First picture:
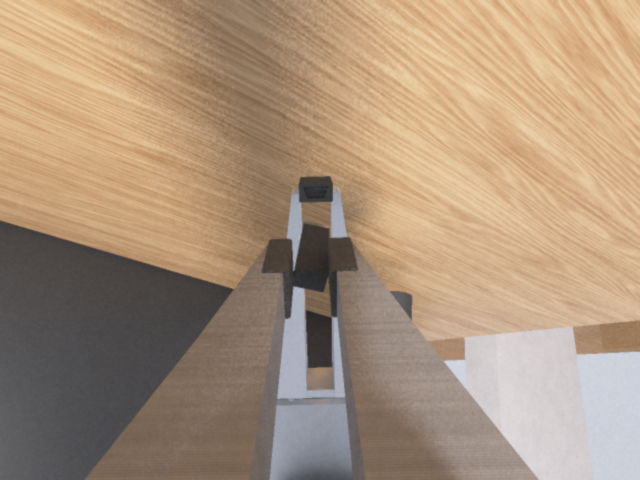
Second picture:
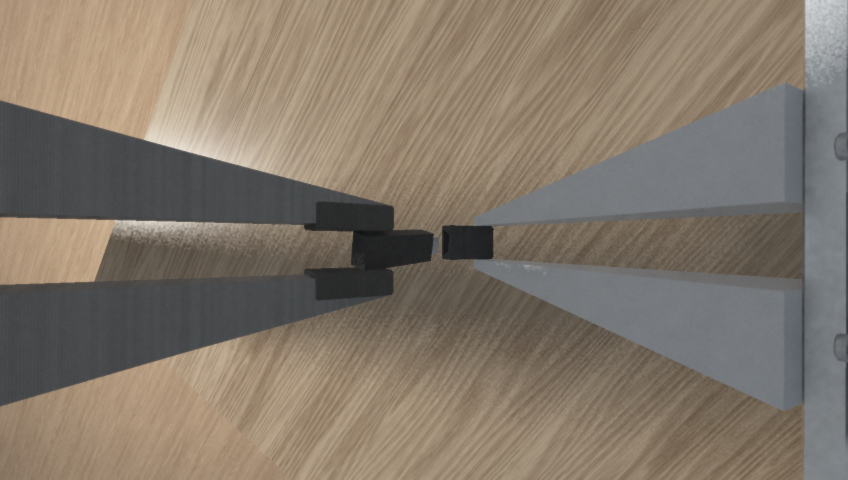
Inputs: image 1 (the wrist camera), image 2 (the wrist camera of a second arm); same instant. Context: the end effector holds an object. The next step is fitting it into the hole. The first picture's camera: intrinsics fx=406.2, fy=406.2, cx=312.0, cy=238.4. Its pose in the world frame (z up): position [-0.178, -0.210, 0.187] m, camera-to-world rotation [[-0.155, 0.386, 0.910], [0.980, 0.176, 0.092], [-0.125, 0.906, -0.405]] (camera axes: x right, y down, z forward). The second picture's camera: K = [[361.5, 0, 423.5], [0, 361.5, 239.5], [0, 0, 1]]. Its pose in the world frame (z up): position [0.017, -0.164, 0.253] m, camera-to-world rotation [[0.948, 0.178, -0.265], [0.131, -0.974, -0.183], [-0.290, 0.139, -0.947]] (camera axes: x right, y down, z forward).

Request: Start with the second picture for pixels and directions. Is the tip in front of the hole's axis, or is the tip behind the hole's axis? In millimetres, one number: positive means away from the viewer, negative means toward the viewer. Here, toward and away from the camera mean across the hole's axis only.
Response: -13
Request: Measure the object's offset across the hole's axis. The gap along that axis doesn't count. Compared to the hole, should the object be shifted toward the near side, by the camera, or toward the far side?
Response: Toward the far side, 13 mm.
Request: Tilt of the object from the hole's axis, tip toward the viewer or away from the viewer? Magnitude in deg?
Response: away, 18°
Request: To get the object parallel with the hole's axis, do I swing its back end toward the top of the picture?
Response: yes
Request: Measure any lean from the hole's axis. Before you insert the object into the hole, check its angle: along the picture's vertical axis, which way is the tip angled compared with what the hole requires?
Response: Up
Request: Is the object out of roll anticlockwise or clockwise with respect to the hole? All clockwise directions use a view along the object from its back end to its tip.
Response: clockwise
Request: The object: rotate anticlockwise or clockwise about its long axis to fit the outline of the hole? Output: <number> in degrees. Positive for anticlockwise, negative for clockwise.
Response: 14
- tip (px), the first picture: [315, 227]
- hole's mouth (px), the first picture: [315, 192]
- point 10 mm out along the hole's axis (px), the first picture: [316, 196]
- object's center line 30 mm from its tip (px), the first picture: [310, 269]
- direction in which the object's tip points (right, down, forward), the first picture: [0.06, -0.56, 0.83]
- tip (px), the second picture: [435, 244]
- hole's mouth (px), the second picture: [445, 242]
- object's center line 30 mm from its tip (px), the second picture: [373, 249]
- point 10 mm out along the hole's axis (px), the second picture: [426, 242]
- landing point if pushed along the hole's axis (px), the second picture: [460, 244]
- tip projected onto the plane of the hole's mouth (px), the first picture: [315, 220]
